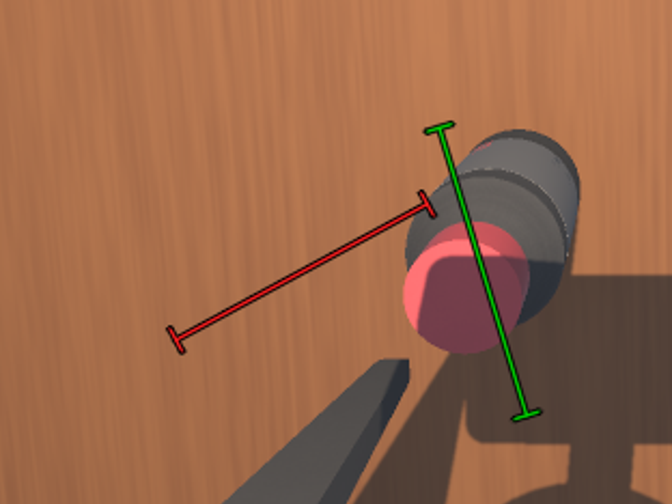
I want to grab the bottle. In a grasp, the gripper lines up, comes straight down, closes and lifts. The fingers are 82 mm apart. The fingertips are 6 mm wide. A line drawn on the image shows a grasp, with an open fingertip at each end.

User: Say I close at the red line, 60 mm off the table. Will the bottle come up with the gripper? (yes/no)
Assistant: no
